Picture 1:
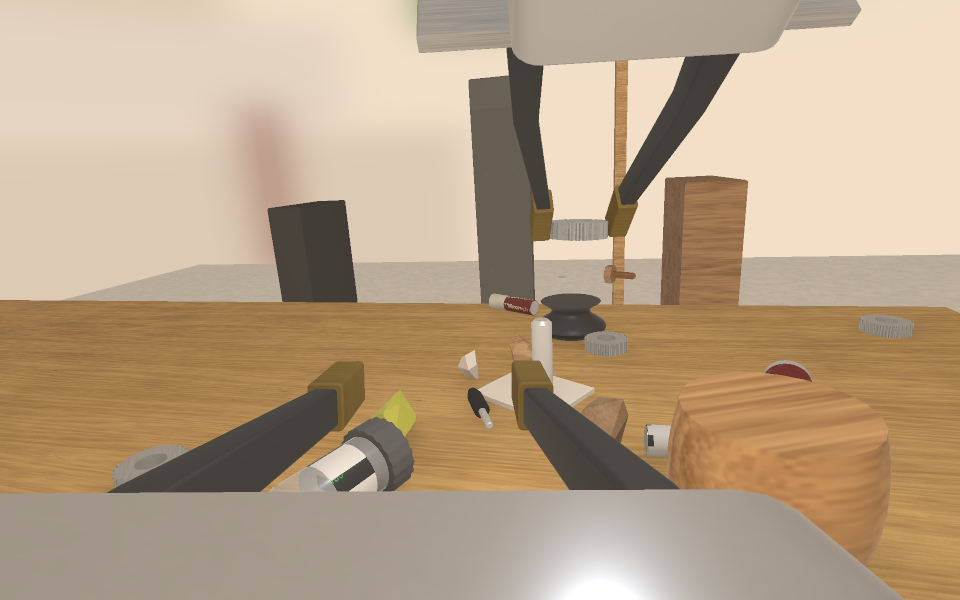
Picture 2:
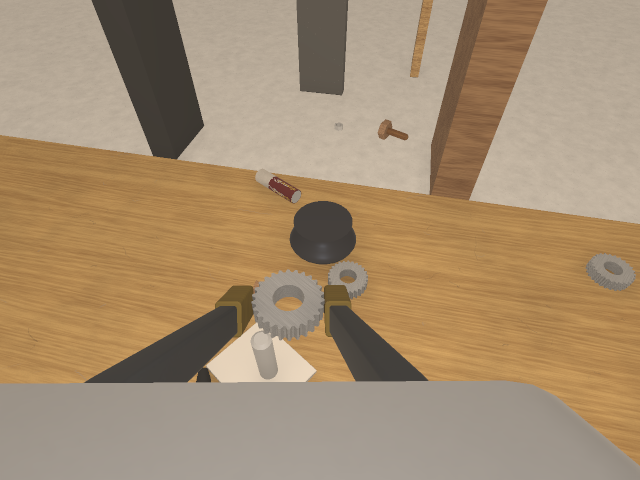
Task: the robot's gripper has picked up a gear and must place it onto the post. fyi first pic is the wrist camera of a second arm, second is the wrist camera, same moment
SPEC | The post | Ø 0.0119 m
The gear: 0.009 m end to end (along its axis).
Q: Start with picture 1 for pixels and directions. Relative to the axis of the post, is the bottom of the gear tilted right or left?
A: Left

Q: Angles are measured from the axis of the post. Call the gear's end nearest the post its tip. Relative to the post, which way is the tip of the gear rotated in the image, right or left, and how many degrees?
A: Left, 2 degrees

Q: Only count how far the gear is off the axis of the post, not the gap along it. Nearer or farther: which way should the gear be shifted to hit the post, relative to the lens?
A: Farther

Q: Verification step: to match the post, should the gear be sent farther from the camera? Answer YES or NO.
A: YES

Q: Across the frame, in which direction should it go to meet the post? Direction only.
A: left

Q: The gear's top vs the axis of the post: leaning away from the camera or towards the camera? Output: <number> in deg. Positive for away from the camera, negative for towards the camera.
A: +2
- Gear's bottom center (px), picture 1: (577, 237)
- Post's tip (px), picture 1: (541, 319)
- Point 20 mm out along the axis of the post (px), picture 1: (540, 285)
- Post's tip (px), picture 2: (260, 338)
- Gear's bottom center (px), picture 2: (288, 309)
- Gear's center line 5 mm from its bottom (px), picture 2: (288, 302)
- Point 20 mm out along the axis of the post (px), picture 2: (256, 319)
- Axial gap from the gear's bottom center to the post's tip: 47.5 mm
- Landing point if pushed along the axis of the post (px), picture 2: (294, 356)
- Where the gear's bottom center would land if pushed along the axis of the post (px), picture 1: (578, 323)
